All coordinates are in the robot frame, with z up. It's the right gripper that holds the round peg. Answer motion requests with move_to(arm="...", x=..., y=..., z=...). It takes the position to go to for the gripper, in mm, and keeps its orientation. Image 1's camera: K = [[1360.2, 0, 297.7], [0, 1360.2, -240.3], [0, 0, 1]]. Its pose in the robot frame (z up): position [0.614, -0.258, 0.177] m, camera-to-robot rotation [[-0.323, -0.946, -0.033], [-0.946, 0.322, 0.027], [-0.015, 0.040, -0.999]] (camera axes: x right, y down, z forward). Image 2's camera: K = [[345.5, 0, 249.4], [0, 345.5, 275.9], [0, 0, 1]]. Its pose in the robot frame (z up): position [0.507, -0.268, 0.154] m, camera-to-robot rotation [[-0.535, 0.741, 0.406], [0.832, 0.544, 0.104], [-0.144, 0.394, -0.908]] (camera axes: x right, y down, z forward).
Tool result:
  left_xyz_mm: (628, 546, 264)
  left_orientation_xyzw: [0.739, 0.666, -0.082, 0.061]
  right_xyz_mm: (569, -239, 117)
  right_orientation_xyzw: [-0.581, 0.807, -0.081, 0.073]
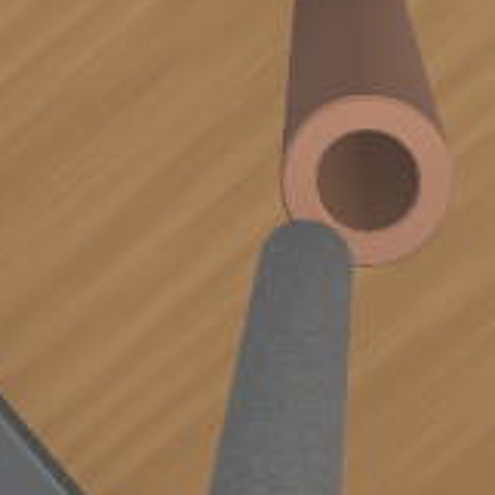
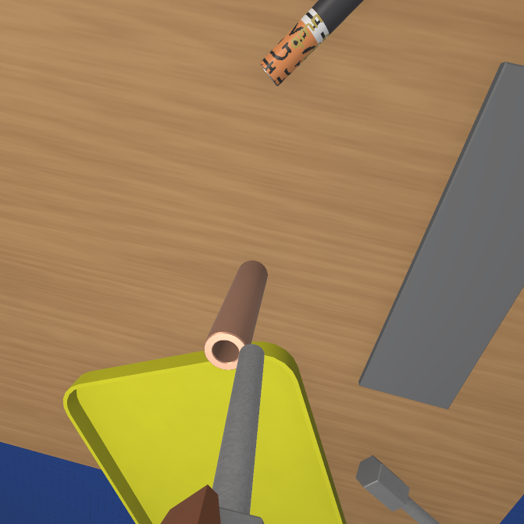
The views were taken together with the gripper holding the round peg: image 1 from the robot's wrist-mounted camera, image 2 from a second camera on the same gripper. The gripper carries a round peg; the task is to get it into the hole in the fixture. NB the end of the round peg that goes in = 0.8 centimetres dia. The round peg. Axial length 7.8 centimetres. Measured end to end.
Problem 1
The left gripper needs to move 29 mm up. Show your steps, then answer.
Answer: Now at (628, 546, 264)
Move by (0, 0, 29)
x: 628 + 0 = 628
y: 546 + 0 = 546
z: 264 + 29 = 293
Answer: move_to(arm="left", x=628, y=546, z=293)
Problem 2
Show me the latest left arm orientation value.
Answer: [0.739, 0.666, -0.082, 0.061]
